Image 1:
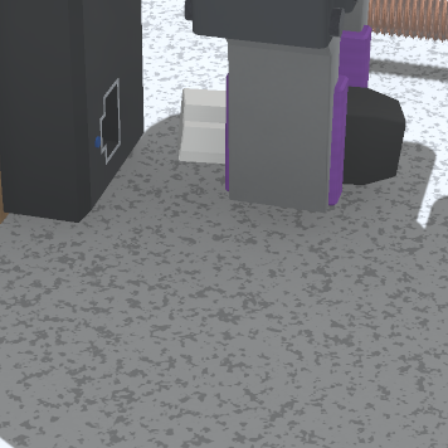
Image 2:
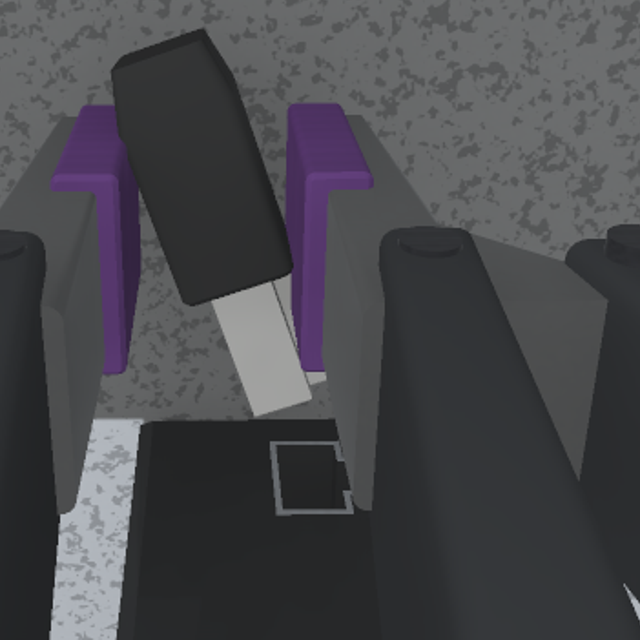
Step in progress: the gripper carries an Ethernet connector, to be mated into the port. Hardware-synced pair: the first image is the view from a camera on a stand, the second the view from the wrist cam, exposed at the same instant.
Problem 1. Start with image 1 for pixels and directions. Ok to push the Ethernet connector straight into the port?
Not yet. Tilt the Ethernet connector's rear end 4 deg down in the image and 19 deg closer to the camera, pivoting on its leading end. Shift the Ethernet connector 1.0 mm down in the image and 3.4 mm closer to the camera. Then guide it straight in.
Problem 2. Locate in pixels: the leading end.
(180, 124)
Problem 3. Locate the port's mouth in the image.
(112, 121)
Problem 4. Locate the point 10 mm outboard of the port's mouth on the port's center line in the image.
(164, 127)
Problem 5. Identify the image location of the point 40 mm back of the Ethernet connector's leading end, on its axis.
(393, 138)
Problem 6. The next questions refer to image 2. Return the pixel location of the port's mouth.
(309, 475)
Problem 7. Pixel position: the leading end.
(281, 385)
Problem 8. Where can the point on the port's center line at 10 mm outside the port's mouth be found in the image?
(311, 403)
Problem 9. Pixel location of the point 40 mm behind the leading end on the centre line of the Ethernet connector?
(160, 53)
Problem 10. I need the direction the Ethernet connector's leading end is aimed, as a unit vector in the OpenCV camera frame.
[0.33, 0.91, 0.26]
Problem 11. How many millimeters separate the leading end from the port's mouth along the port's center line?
12.1 mm
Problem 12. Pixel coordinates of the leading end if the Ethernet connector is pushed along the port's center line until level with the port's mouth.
(279, 472)
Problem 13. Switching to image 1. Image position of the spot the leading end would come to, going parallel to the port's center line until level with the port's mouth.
(118, 116)
